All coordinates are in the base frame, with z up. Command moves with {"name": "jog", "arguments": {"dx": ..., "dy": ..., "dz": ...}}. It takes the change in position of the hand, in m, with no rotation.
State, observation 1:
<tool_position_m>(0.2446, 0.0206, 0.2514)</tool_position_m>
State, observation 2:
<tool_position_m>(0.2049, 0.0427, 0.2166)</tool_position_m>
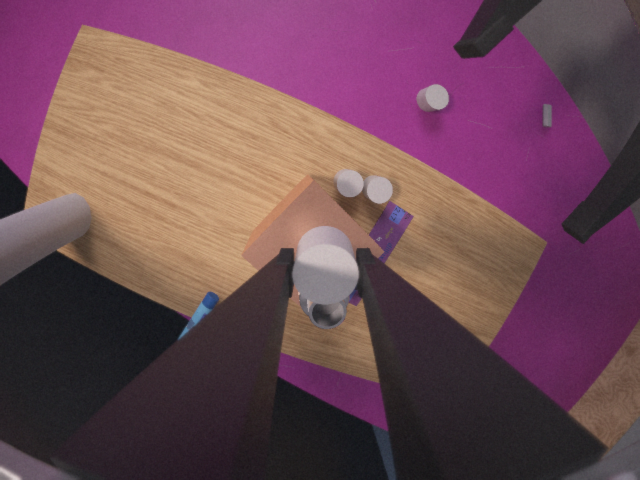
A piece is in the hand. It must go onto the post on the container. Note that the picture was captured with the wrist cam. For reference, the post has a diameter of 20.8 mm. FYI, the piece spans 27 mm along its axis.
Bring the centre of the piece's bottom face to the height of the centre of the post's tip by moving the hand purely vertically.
{"name": "jog", "arguments": {"dx": 0.0000, "dy": 0.0000, "dz": -0.0032}}
